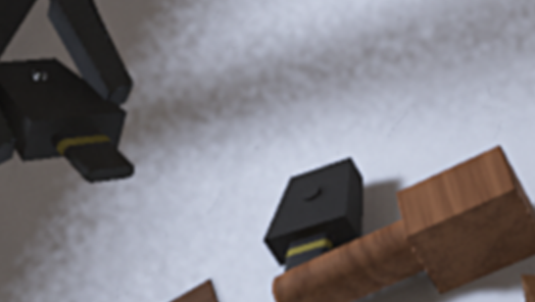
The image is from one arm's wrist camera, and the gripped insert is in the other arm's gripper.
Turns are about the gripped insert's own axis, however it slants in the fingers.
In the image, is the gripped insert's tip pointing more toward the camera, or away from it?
Toward

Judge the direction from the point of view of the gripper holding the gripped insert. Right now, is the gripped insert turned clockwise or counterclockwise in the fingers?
Counterclockwise

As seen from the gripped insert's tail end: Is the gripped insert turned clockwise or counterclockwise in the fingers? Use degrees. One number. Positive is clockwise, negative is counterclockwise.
-24.7

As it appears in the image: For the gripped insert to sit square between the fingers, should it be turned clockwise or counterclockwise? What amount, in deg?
24.7° counterclockwise
